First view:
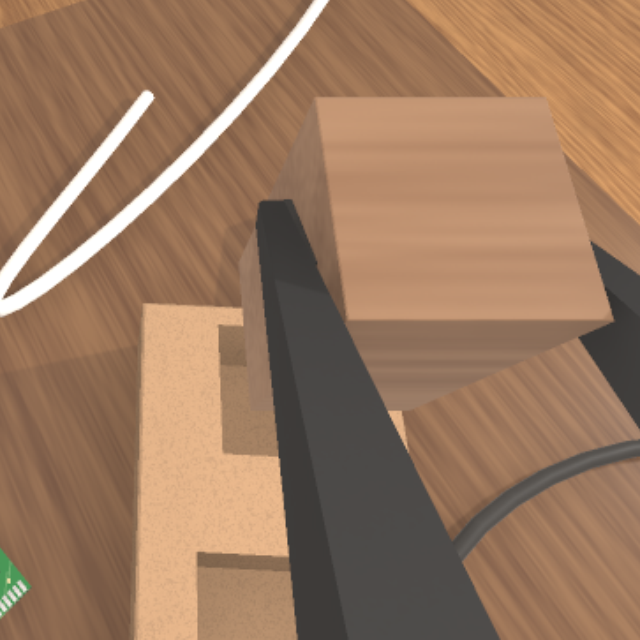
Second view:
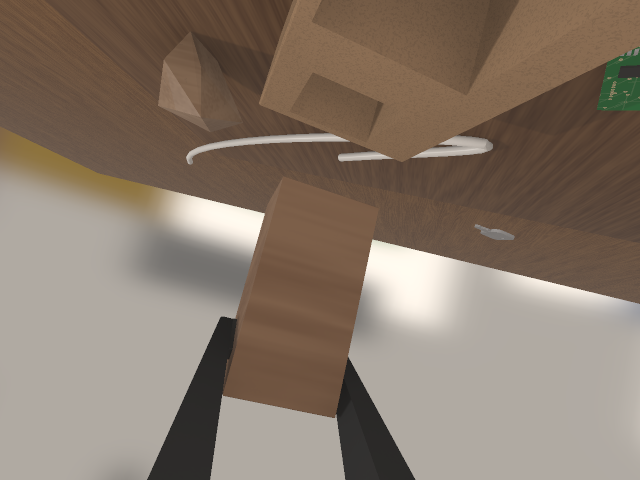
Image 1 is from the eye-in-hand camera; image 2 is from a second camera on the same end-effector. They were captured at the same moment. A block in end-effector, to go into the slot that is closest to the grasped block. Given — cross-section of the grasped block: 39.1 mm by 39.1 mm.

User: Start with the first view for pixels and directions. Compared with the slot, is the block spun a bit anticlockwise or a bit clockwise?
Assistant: anticlockwise
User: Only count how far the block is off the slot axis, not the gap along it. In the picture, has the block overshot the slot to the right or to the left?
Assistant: It has overshot to the left.
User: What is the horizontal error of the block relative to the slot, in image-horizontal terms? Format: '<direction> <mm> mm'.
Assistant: left 1.0 mm
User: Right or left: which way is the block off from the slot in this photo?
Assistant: It's off to the left.
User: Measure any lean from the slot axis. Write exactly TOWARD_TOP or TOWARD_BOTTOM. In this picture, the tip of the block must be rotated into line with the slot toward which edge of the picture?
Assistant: TOWARD_BOTTOM
